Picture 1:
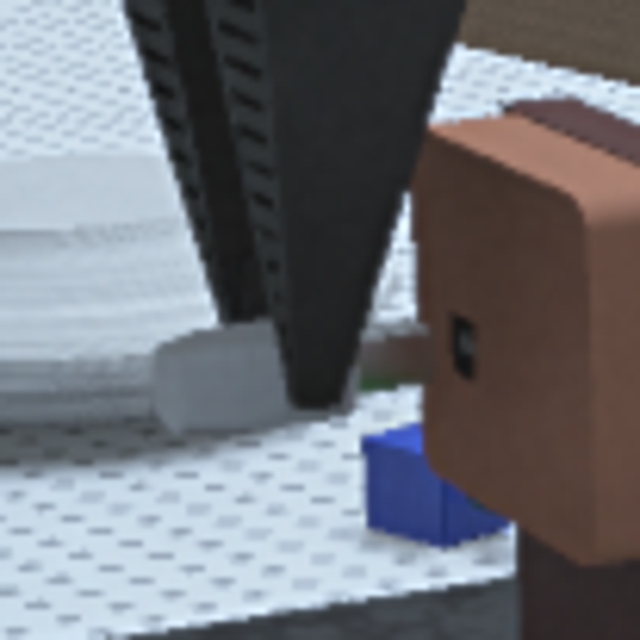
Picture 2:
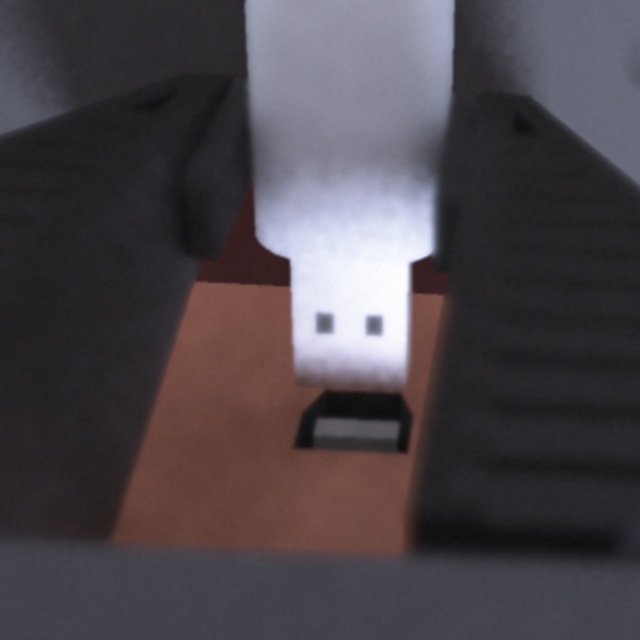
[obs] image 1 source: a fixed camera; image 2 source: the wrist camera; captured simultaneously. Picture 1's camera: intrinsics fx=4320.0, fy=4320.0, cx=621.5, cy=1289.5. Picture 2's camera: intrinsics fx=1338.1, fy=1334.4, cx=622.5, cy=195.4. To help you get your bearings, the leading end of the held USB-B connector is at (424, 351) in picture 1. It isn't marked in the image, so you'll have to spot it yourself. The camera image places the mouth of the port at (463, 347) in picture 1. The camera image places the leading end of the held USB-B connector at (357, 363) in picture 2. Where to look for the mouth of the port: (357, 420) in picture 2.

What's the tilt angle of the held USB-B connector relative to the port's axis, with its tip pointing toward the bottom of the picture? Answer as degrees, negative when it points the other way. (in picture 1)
0
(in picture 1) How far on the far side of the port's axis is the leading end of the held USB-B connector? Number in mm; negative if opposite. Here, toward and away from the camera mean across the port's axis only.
0
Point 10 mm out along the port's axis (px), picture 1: (391, 357)
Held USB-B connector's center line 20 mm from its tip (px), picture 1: (280, 373)
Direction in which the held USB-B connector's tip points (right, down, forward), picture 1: [0.90, -0.22, 0.37]
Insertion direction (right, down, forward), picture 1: [0.91, -0.21, 0.37]
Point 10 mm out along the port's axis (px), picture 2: (357, 310)
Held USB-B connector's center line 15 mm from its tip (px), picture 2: (355, 185)
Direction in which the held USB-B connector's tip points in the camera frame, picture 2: [-0.08, 0.90, 0.44]
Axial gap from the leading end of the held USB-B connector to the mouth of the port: 5 mm
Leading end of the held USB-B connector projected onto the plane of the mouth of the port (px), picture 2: (356, 421)
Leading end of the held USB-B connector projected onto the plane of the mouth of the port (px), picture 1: (463, 345)
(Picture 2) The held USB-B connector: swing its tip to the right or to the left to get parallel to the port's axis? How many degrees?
1 deg left
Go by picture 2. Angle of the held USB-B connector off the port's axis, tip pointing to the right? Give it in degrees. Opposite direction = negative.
1
